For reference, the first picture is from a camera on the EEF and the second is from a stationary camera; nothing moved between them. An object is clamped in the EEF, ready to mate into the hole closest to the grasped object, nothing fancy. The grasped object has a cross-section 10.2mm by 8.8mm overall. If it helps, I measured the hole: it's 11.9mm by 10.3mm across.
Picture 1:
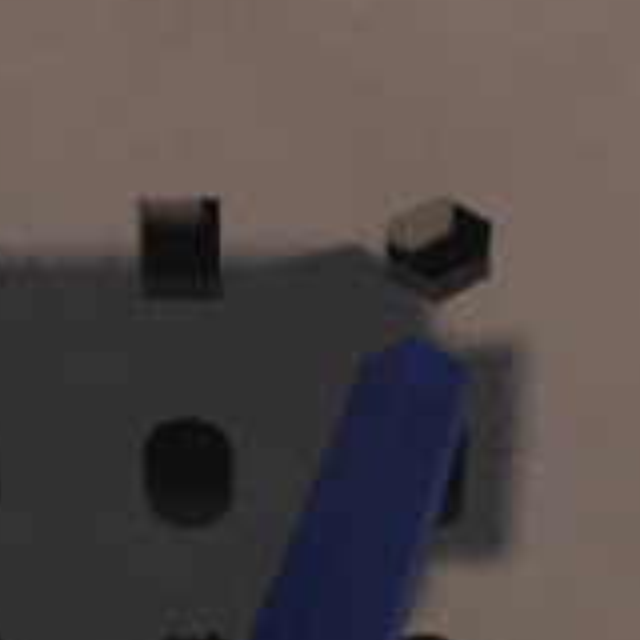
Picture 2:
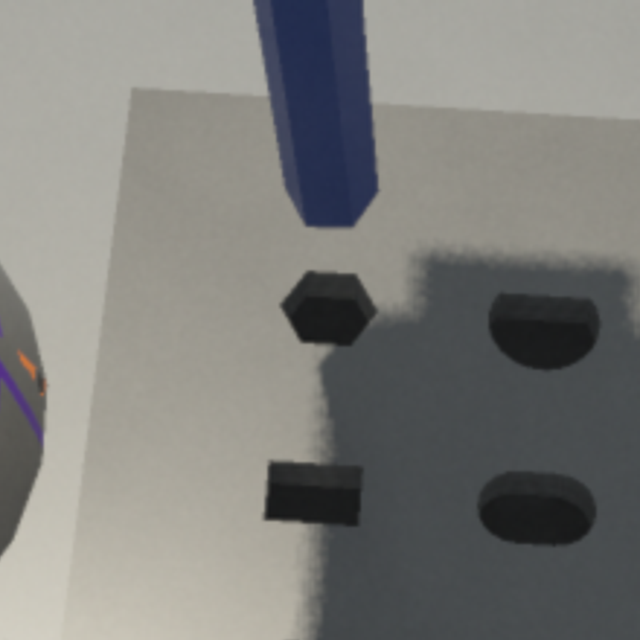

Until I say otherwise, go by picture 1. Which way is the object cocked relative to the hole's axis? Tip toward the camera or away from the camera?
Away
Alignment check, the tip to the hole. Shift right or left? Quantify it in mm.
Right, 3.5 mm
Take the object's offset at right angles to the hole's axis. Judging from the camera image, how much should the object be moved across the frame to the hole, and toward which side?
3.5 mm toward the right
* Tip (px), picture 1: (414, 388)
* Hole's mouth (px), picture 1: (438, 250)
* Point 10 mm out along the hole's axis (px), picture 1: (443, 295)
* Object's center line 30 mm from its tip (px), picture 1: (355, 561)
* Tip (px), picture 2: (331, 190)
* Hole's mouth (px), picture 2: (328, 308)
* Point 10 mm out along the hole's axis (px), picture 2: (330, 259)
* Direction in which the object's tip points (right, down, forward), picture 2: [0.07, 0.23, 0.97]
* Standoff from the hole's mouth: 27.8 mm
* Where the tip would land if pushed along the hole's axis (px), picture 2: (327, 333)
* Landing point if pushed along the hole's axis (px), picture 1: (401, 251)
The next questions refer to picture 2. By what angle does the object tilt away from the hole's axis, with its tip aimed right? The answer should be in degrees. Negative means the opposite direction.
4
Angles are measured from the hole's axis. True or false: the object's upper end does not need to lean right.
false
